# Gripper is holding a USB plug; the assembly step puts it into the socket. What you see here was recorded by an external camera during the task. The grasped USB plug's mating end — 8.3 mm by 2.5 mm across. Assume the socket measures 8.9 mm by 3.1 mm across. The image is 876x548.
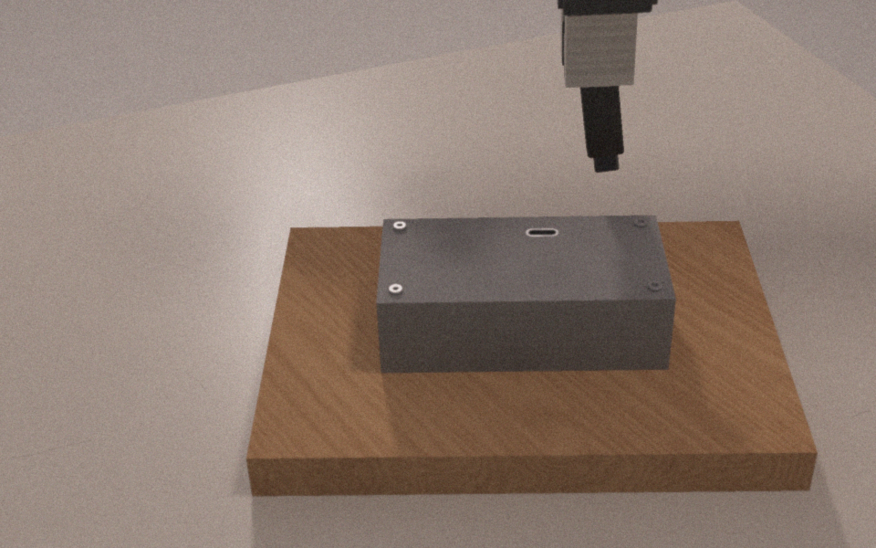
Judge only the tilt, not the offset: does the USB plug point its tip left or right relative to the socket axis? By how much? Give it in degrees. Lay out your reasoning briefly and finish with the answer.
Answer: Tip at (606, 170)
20 mm back along its center line: (601, 116)
If it were straight, that would be at (610, 117)
The difference has a component of 8.3 px left
At about 3.11 px/mm, that's 8.3 / 3.11 = 2.7 mm
Its rear end leans asin(2.7 / 20) = 8° that way, so its tip points right
Final answer: 8 degrees right

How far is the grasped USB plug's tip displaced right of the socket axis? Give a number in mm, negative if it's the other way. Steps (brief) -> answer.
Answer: Tip at (606, 170), socket at (542, 232)
Gap along the axis ≈ 3.3 mm
Pushed straight in, it lands at (606, 178)
Its miss has a component of 61.6 px right
Scale that way ≈ 3.1 px/mm
Offset = 61.6 / 3.1 = 19.9 mm
Final answer: 19.9

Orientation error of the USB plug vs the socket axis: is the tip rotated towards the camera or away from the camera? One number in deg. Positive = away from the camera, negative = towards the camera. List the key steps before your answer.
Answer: If it were straight, the USB plug would be seen about 59° from end-on
It's seen about 61° from end-on
Its rear end leans 61 - 59 = 2° away from the camera, so its tip points towards the camera
Final answer: -2

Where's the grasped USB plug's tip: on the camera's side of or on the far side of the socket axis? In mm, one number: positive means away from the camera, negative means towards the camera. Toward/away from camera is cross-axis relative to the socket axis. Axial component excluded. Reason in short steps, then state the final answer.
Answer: Tip at (606, 170), socket at (542, 232)
Gap along the axis ≈ 3.3 mm
Pushed straight in, it lands at (606, 178)
Its miss has a component of 56.3 px away from the camera
Scale that way ≈ 1.66 px/mm
Offset = 56.3 / 1.66 = 33.9 mm
Final answer: 33.9
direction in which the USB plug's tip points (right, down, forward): [0.15, 0.83, 0.53]
